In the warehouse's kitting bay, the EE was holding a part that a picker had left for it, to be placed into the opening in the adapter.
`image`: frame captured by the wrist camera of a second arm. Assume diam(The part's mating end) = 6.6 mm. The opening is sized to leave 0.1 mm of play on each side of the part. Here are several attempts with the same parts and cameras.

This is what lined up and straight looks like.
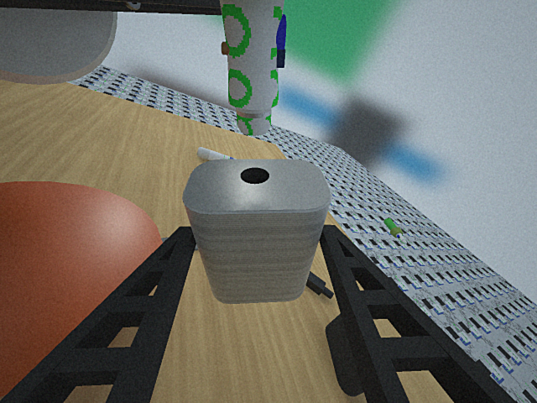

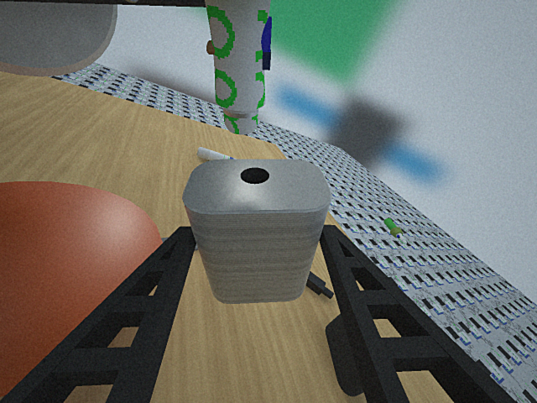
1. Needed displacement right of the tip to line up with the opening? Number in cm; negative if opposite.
0.25

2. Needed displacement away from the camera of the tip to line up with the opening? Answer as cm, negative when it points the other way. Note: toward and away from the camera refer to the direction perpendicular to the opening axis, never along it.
-0.11

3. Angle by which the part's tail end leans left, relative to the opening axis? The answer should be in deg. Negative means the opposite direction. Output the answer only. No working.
-2

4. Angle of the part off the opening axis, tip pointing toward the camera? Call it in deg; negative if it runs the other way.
-4

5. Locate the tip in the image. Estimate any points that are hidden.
[241, 128]

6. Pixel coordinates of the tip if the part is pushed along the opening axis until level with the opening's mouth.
[244, 172]

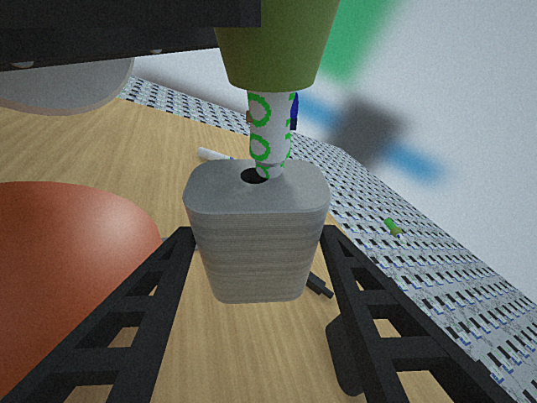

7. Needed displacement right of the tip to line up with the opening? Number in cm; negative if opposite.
-0.34

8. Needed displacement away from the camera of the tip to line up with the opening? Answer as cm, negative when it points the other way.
-0.13

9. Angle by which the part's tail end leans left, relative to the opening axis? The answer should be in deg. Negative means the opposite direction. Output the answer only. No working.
1

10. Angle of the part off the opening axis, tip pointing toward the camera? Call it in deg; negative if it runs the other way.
-2

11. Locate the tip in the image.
[269, 171]

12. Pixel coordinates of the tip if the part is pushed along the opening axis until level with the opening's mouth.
[269, 172]

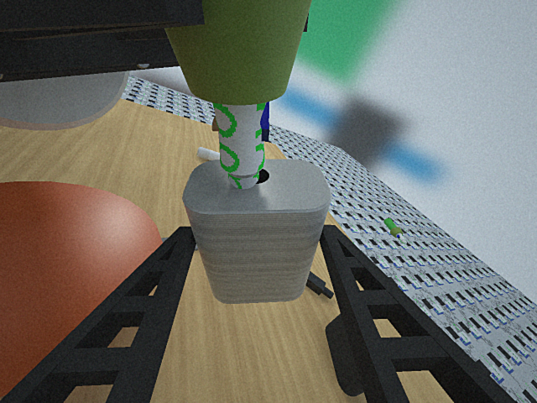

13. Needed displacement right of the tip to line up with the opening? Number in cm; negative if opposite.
0.25

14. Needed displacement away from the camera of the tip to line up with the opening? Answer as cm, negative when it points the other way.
0.26

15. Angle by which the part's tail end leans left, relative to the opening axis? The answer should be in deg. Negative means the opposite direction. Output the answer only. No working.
0

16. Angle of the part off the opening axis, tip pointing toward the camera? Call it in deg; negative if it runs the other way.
-5

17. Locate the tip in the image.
[243, 180]

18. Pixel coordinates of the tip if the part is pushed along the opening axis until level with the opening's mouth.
[244, 182]

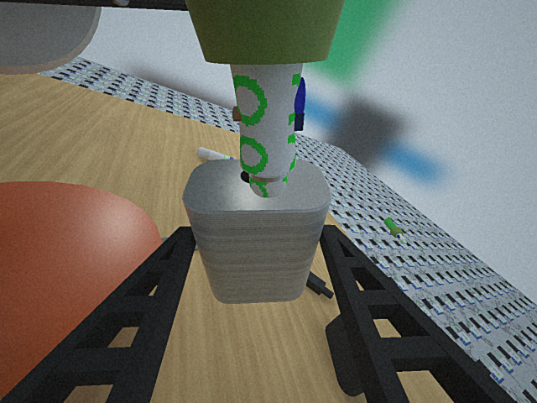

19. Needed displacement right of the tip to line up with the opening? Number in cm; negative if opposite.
-0.27

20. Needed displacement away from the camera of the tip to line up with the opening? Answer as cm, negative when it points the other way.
1.09

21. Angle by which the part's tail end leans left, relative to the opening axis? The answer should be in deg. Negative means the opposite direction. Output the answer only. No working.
2

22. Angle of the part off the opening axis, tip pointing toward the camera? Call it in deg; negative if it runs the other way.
4

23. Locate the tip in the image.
[268, 188]

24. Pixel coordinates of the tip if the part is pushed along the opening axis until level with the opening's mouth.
[267, 207]

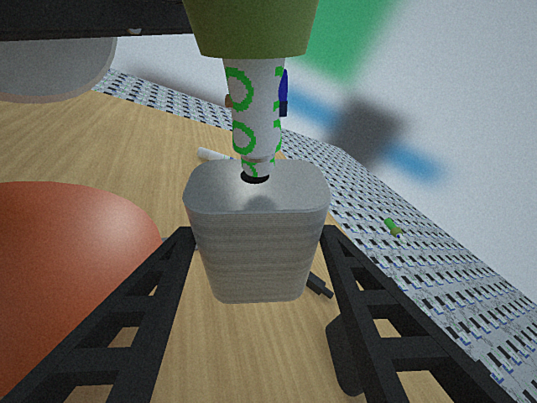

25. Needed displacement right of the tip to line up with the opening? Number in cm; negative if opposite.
-0.08

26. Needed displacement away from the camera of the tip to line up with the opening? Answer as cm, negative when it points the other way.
0.46

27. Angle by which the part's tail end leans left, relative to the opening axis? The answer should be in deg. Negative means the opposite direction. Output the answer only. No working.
2

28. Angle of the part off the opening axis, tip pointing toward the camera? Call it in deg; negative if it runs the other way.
1

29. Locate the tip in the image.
[258, 169]

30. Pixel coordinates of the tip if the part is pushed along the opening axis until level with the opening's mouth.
[258, 187]

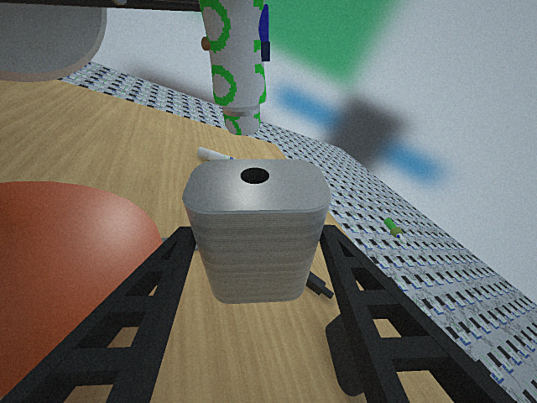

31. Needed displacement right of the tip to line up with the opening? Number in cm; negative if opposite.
0.21

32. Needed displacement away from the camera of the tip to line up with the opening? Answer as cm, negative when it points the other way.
0.18

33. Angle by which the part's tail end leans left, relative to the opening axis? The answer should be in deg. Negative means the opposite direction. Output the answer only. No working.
2

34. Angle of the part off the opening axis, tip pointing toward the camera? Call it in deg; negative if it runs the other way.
2

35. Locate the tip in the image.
[243, 129]

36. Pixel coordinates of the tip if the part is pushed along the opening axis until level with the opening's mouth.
[245, 179]
